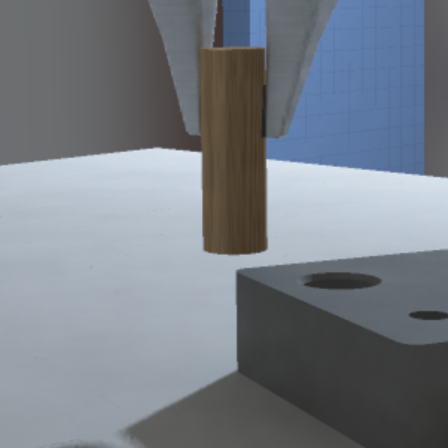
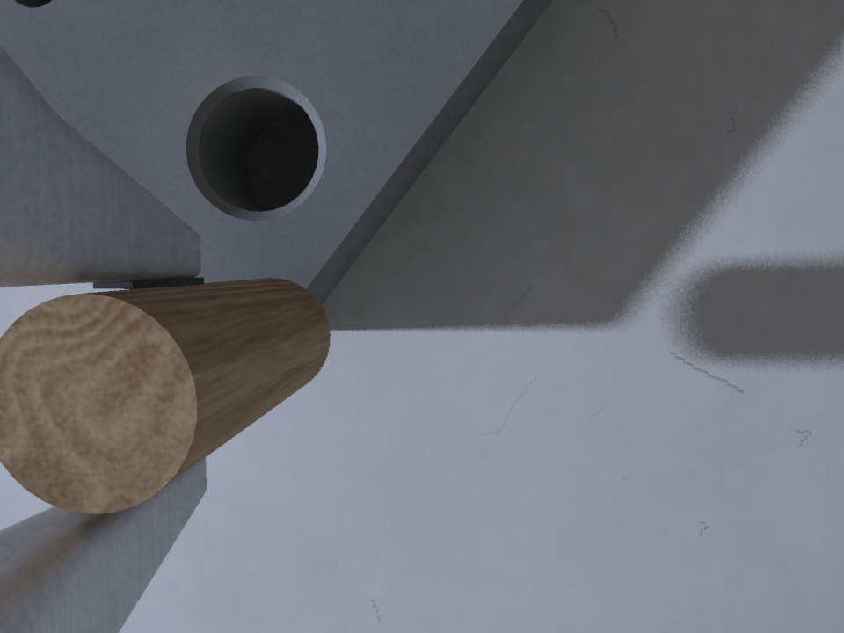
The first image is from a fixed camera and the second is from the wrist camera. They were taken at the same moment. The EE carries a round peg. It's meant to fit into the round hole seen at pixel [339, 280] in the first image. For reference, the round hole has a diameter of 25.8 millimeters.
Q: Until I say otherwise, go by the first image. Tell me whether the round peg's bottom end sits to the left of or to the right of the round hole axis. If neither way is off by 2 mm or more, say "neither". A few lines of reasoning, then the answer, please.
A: Tip at [235, 249], round hole at [339, 280]
Gap along the axis ≈ 9.2 mm
Pushed straight in, it lands at [235, 274]
Its miss has a component of 103.4 px to the left
Scale that way ≈ 2.82 px/mm
Offset = 103.4 / 2.82 = 36.7 mm
So: left

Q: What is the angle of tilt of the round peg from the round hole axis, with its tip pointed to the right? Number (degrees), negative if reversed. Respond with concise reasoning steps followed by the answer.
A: Tip at [235, 249]
50 mm back along its center line: [233, 110]
If it were straight, that would be at [233, 110]
The difference has a component of 0.0 px to the left
At about 2.8 px/mm, that's 0.0 / 2.8 = 0.0 mm
Its tail end leans asin(0.0 / 50) = 0° that way
So: 0

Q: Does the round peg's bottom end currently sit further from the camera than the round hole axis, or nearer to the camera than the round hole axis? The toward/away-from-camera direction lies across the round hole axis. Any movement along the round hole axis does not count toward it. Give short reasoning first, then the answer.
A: The first image: tip at [235, 249], round hole at [339, 280]
The second image: tip at [272, 336], round hole at [255, 148]
Let g be the gap along the axis, d the offset away from the first image's camera, and s the offset to the right in the first image
s ≈ -36.7 mm
In the first image it looks 11.1 mm out along the axis: 0.98 g + 0.2 d + 0.01 s = 11.1
In the second image it looks 31.7 mm across the axis (down is positive): 0.8 d - 0.6 s = 31.7
Solving: g = 9.2 mm, d = 12.1 mm
So: further

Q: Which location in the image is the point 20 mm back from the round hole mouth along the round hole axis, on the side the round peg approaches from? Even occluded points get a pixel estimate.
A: [338, 224]

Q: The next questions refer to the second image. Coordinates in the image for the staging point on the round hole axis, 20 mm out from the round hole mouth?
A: [223, 132]

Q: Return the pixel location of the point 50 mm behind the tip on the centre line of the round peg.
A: [172, 373]

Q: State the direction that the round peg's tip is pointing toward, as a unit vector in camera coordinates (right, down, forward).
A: [0.07, -0.07, 0.99]

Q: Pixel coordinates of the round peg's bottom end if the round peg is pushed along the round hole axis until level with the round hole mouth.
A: [284, 332]
